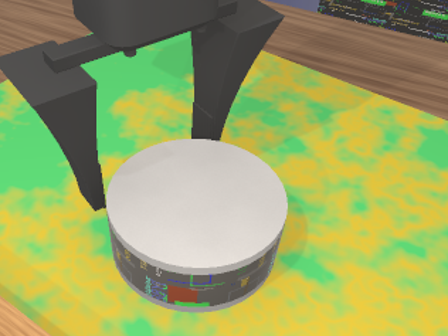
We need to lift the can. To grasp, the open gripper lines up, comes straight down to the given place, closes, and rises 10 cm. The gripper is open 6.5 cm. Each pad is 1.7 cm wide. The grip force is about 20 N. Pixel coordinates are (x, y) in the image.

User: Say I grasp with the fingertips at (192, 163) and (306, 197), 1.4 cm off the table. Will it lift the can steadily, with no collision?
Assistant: No
